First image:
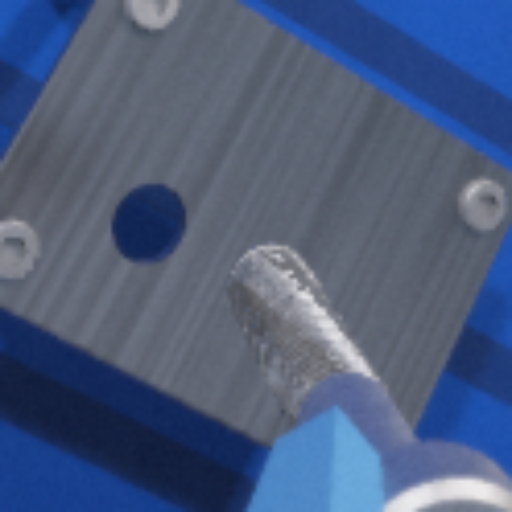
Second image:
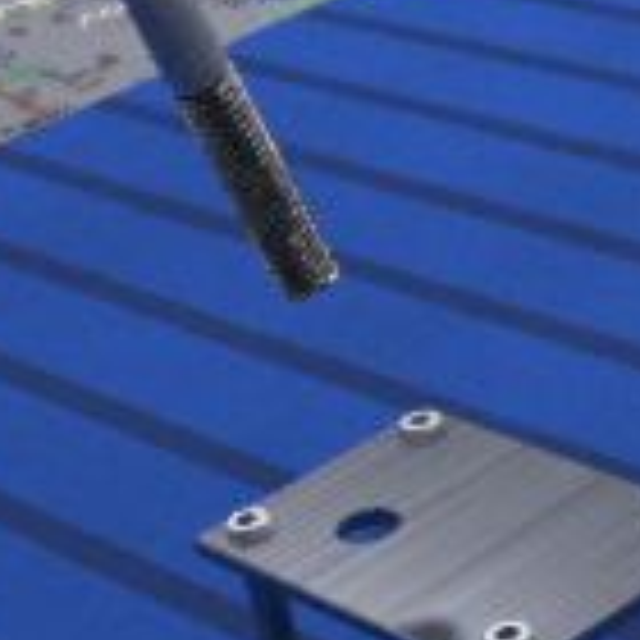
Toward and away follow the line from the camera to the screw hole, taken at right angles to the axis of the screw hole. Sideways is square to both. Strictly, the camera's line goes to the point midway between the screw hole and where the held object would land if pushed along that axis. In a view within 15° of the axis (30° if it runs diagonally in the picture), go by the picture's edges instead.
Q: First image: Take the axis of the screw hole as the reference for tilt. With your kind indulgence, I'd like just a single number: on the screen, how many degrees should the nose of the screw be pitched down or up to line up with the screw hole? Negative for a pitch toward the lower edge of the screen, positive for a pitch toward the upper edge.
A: -12°
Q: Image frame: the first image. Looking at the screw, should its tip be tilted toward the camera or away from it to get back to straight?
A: toward
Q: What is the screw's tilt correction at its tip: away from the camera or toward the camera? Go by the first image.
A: The tip needs 5° toward the camera.
